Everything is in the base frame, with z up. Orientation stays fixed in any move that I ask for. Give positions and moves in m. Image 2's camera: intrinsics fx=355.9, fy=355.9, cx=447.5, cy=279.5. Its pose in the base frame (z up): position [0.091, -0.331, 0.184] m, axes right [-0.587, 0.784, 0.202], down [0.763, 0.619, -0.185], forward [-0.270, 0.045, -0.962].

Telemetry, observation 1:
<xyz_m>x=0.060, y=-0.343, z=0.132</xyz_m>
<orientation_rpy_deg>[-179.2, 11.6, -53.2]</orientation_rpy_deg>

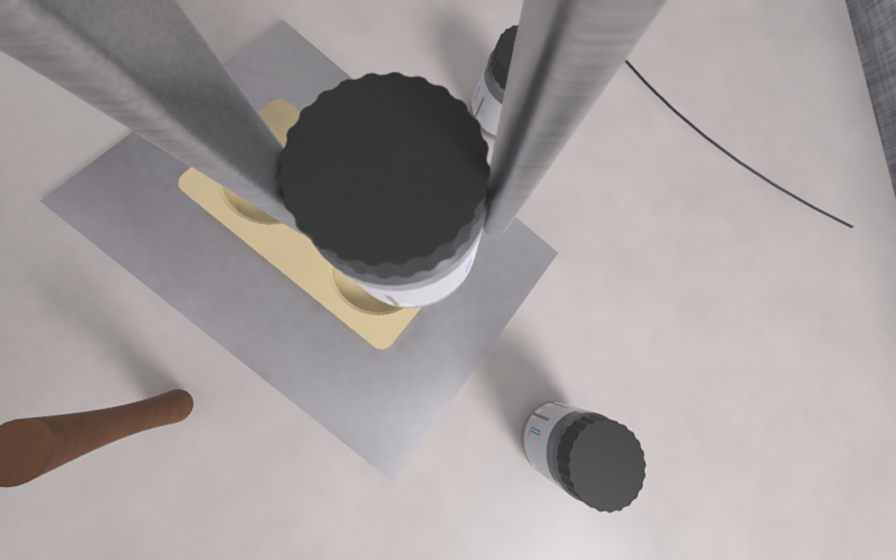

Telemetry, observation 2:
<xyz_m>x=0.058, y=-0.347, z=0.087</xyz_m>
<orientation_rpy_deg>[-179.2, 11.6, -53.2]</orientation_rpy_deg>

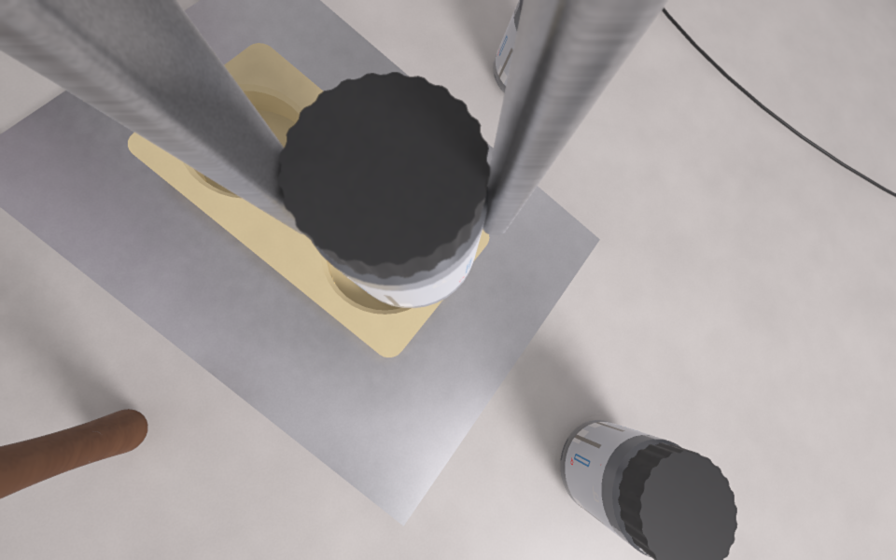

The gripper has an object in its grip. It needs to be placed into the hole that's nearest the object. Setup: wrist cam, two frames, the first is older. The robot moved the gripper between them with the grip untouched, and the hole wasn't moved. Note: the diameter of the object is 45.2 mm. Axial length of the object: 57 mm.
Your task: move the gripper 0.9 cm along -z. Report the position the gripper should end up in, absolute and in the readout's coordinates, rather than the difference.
x=0.058, y=-0.347, z=0.078
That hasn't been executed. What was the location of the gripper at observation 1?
x=0.060, y=-0.343, z=0.132
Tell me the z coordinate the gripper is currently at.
0.087
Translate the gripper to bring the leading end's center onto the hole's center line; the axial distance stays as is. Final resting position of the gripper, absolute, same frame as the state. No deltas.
x=0.058, y=-0.358, z=0.087
